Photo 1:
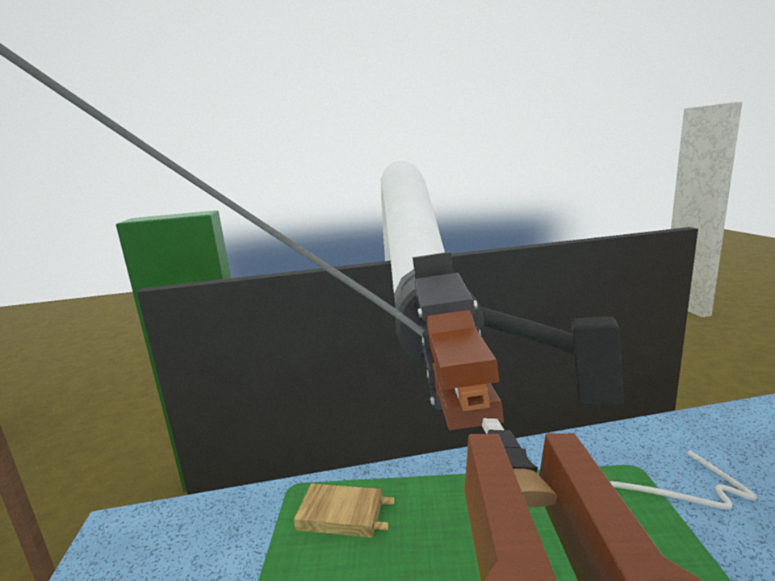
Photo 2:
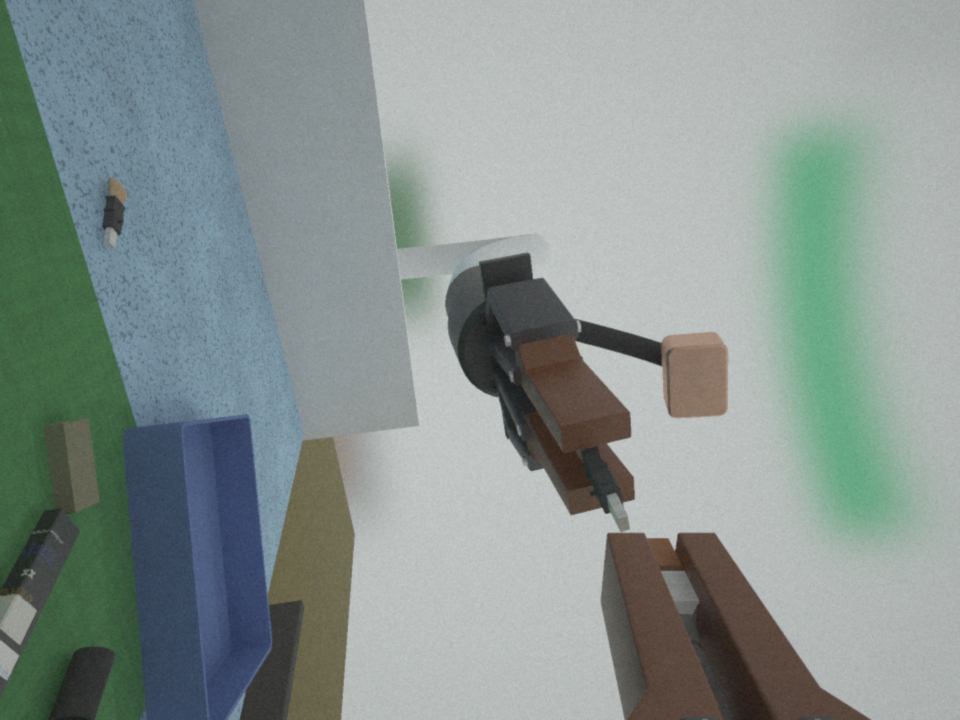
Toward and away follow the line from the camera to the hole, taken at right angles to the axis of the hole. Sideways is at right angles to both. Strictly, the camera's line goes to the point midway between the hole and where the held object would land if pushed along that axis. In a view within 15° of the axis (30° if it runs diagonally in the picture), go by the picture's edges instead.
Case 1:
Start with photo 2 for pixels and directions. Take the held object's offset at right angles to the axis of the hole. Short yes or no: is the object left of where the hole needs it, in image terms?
Yes
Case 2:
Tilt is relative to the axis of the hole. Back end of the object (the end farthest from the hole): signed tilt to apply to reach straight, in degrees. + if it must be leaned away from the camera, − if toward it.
8°
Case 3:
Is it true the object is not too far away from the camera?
Yes
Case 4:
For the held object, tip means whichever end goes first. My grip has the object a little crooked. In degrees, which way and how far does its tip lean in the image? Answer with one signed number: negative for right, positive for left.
-5°
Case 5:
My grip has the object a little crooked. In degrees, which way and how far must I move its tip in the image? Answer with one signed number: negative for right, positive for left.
5°
